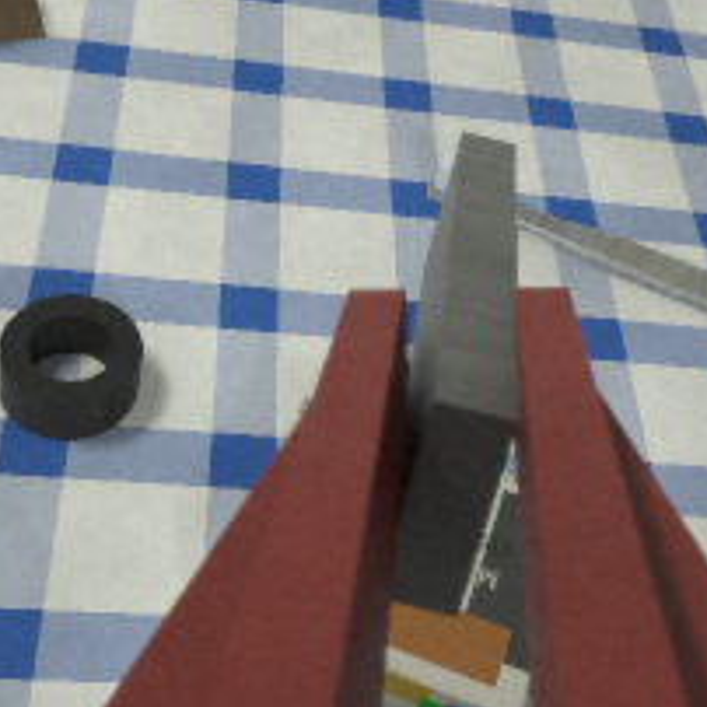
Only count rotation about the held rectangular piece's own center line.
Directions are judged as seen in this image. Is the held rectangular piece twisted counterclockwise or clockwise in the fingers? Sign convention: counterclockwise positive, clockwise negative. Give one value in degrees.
-15
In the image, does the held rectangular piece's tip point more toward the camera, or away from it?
away
